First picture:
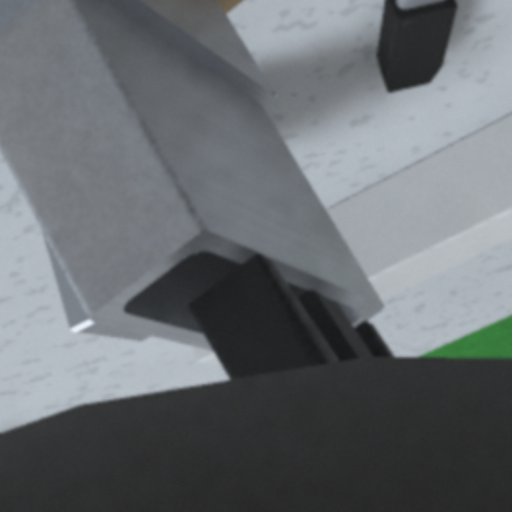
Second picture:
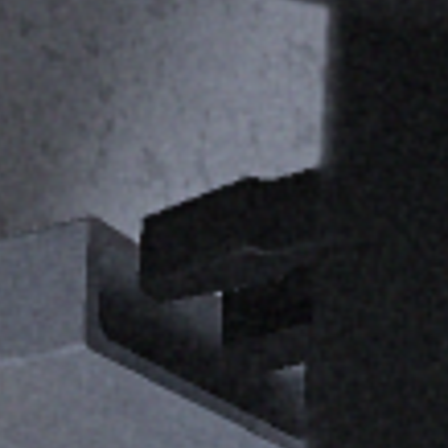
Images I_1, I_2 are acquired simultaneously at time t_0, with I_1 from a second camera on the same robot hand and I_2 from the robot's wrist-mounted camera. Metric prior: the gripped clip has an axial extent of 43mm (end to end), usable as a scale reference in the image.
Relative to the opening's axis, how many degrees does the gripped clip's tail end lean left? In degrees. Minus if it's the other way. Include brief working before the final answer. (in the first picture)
Leading end at (292, 317)
10 mm back along its center line: (346, 401)
If it were straight, that would be at (342, 404)
The difference has a component of 4.3 px right
At about 10.73 px/mm, that's 4.3 / 10.73 = 0.4 mm
Its tail end leans asin(0.4 / 10) = 2° that way, so its leading end points left
=> -2
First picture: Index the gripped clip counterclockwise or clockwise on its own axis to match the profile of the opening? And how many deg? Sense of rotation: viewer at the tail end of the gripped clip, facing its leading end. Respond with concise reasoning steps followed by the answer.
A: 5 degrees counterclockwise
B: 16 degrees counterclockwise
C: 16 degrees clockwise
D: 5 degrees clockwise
Across its leading end, its midline runs from (260, 341) to (324, 293)
Matched to the opening, that would run from (261, 341) to (322, 292)
So it's rolled about 5° clockwise
=> A
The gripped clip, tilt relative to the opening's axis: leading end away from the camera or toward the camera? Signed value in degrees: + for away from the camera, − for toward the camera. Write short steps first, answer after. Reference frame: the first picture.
If it were straight, the gripped clip would be seen about 69° from end-on
It's seen about 68° from end-on
Its tail end leans 69 - 68 = 1° toward the camera, so its leading end points away from the camera
=> 1
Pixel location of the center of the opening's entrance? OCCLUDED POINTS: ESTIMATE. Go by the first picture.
(258, 312)
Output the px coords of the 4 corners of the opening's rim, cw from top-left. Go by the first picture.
(115, 310), (198, 247), (367, 313), (303, 360)
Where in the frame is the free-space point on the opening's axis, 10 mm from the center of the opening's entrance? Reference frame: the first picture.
(308, 397)
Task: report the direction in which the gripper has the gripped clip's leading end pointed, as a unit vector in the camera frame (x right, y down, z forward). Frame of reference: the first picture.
[-0.54, -0.80, 0.26]
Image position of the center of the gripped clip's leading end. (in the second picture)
(239, 325)
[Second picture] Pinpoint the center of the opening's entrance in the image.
(218, 354)
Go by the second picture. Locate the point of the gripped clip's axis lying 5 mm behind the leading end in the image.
(281, 315)
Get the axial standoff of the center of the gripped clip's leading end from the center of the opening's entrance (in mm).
2.5
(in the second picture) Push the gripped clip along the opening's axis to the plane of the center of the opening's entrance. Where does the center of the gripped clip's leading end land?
(218, 330)
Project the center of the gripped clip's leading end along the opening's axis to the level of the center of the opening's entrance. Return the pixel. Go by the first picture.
(279, 296)
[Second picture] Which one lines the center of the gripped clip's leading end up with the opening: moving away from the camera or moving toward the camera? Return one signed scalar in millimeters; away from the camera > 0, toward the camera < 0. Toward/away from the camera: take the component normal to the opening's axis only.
-1.1
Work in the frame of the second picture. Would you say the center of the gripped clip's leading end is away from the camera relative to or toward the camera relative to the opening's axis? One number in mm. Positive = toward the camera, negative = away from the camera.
-1.1
